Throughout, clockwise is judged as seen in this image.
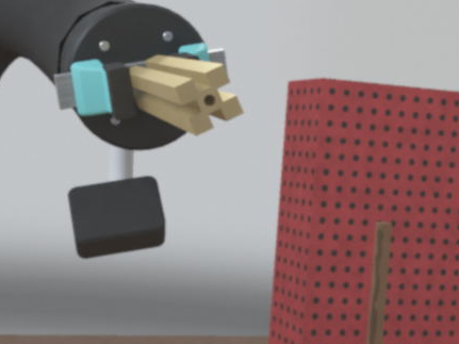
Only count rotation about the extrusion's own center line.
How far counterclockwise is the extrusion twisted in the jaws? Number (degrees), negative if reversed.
16

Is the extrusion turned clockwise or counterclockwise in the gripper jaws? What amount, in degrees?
counterclockwise, 16°
